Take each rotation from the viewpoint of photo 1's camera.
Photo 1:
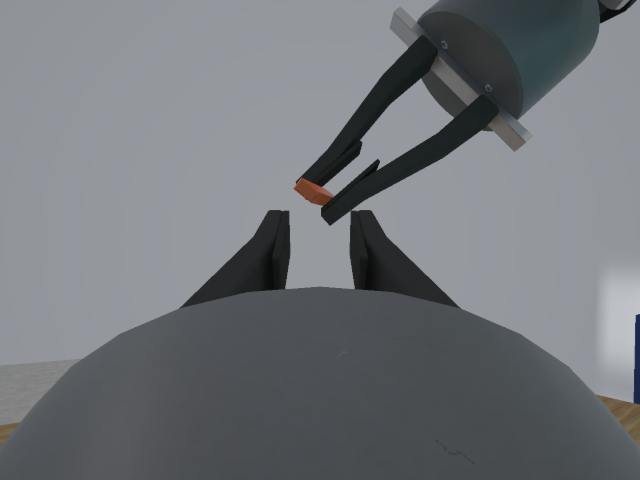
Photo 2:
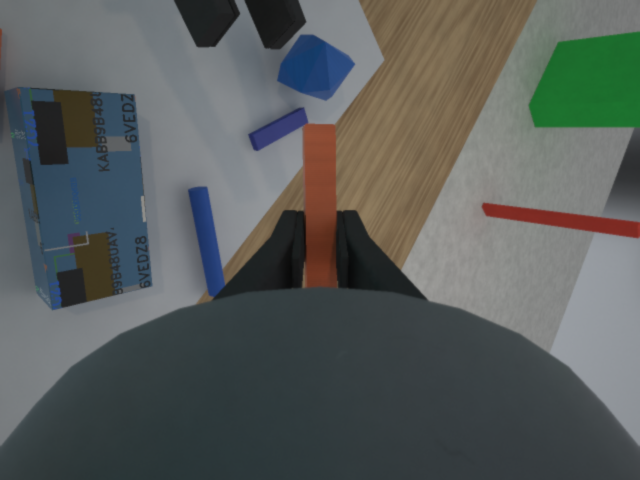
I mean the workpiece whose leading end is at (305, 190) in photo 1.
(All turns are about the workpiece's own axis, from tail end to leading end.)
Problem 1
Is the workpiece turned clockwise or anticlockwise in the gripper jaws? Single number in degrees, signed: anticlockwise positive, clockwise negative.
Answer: 9
